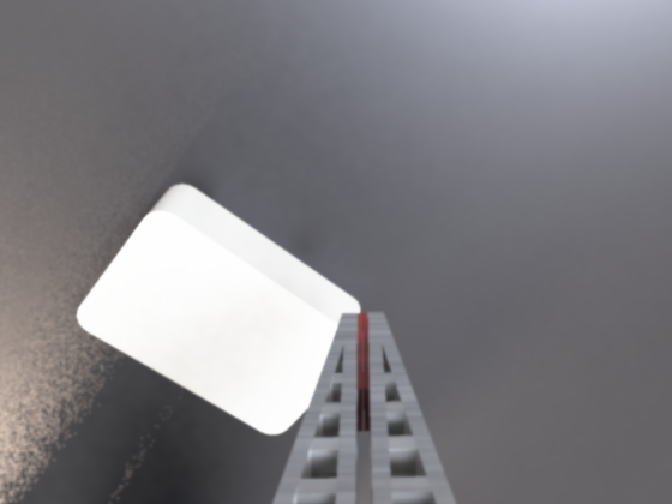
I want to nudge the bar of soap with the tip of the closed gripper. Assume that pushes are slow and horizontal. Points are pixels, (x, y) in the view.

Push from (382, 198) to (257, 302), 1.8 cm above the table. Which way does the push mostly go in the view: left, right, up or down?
left

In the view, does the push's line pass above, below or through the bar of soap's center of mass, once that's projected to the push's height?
Through it

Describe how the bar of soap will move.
It slides along with almost no turn.
